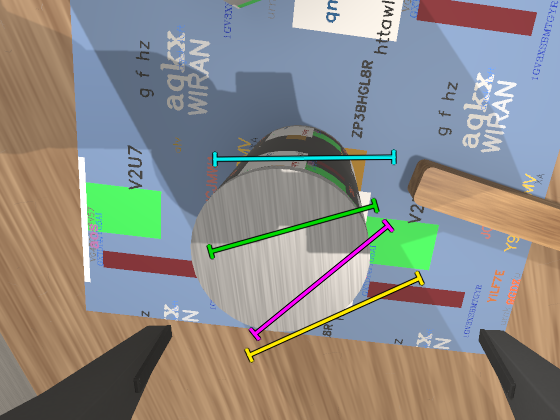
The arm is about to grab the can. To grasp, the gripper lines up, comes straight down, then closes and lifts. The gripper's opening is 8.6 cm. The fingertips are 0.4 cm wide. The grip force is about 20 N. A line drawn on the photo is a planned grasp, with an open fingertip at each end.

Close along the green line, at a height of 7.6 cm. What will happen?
It's held firmly, and lifts cleanly.
